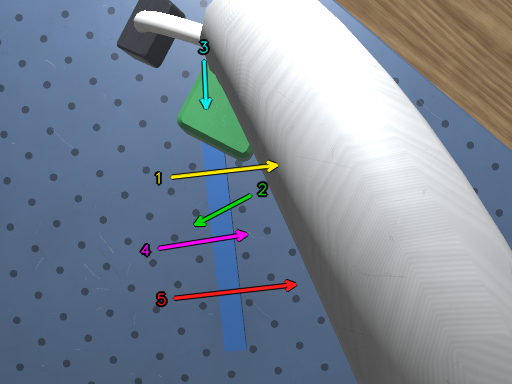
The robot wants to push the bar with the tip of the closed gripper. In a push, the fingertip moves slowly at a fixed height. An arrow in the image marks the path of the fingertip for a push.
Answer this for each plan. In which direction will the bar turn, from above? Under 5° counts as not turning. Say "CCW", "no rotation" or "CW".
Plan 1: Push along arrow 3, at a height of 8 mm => no rotation
